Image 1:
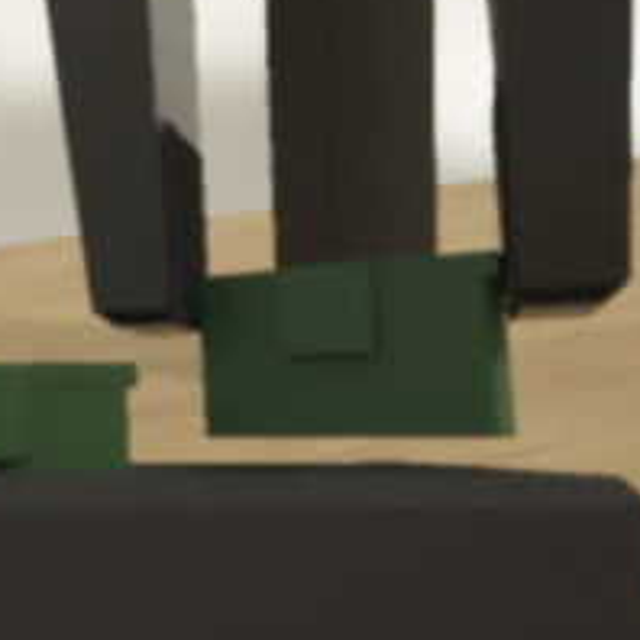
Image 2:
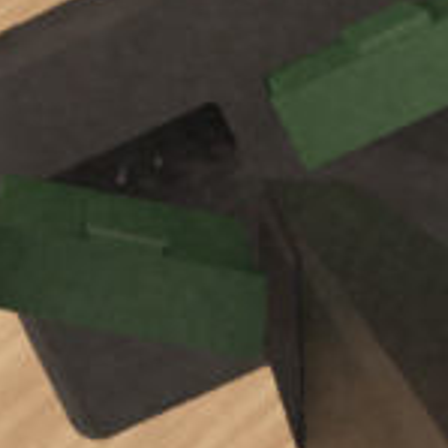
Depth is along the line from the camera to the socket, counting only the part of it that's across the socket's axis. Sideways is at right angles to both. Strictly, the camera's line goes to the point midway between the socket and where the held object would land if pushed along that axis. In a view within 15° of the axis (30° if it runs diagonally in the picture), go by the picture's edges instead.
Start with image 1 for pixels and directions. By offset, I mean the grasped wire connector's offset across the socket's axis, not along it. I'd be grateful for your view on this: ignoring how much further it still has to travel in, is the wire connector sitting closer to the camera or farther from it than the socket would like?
farther
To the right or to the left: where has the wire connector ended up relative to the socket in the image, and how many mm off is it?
To the right, 1.1 mm
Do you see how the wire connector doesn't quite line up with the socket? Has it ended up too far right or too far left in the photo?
It's ended up too far right.
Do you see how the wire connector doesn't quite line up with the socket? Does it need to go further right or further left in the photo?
It needs to go further left.
